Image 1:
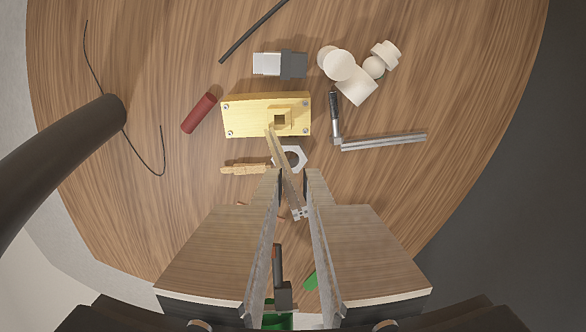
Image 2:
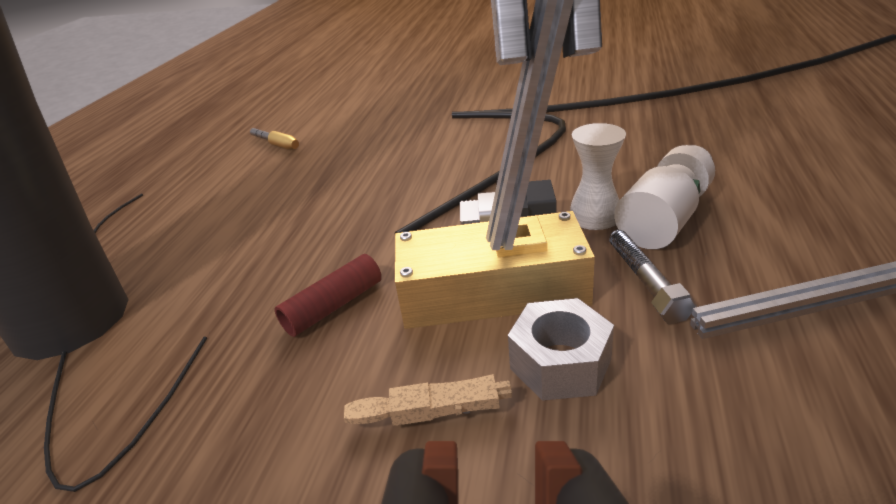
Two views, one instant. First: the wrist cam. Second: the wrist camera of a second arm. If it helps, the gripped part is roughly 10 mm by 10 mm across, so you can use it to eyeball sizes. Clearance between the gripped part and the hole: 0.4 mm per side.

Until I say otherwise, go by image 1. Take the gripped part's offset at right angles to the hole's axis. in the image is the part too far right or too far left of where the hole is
too far left
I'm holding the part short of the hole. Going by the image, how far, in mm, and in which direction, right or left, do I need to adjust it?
7.9 mm, right
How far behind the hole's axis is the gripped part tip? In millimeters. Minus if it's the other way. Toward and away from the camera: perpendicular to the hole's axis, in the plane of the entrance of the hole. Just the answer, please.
14.6
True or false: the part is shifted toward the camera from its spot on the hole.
False
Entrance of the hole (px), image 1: (279, 119)
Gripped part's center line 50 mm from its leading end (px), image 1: (278, 156)
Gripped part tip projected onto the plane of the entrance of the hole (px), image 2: (499, 248)
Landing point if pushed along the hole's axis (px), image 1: (269, 131)
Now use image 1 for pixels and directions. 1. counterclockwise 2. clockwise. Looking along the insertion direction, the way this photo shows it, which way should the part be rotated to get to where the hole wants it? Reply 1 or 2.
2
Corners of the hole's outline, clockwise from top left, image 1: (273, 114), (284, 114), (285, 124), (274, 124)
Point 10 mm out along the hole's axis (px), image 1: (278, 123)
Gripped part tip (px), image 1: (269, 132)
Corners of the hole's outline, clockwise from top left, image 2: (505, 226), (527, 224), (531, 236), (508, 239)
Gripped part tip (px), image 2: (498, 243)
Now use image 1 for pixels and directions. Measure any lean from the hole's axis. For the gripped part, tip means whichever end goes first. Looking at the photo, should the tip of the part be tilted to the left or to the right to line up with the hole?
To the right.
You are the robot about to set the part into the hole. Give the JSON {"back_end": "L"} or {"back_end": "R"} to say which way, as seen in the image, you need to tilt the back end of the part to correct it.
{"back_end": "L"}
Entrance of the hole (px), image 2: (517, 231)
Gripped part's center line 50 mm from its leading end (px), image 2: (521, 145)
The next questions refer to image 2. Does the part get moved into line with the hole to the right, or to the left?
right
